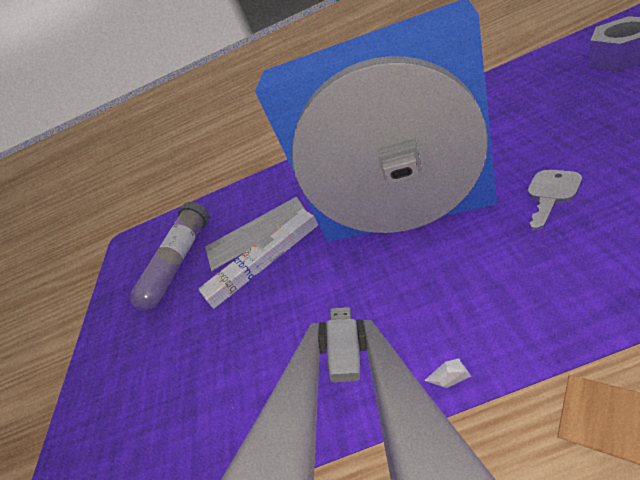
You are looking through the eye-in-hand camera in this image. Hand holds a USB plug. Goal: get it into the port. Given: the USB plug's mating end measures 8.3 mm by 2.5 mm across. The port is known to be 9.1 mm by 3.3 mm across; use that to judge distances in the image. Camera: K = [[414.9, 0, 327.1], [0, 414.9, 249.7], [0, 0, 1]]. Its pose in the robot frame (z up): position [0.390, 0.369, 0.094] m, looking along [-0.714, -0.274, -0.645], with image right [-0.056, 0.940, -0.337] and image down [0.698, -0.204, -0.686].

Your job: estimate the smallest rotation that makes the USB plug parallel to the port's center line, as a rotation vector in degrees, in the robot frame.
[0, -1, -5]

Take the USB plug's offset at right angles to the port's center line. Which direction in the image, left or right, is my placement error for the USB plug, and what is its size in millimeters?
Left, 28.9 mm

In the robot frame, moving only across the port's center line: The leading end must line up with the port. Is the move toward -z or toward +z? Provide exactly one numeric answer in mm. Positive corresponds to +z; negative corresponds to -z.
2.9

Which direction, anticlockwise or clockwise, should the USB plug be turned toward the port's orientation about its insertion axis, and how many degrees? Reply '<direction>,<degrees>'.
anticlockwise,16

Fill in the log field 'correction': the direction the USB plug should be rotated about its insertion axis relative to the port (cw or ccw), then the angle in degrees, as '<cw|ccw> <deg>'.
ccw 16

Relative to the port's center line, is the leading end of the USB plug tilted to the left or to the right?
left

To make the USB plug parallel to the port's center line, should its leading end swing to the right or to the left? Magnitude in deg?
5° right

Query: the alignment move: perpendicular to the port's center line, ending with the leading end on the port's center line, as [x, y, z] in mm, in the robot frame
[0.0, 30.4, 2.9]

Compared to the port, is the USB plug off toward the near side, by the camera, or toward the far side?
Toward the far side, 10.0 mm.

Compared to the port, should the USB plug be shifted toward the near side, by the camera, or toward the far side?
Toward the near side, 10.0 mm.

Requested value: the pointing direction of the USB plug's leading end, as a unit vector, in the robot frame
[-1.00, -0.09, 0.02]

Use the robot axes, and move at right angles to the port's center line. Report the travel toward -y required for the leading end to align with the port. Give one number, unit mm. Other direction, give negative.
-30.4
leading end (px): (340, 309)
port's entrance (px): (401, 173)
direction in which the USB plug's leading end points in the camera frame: [-0.03, -0.69, 0.72]
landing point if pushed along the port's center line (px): (345, 192)
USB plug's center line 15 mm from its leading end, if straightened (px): (338, 342)
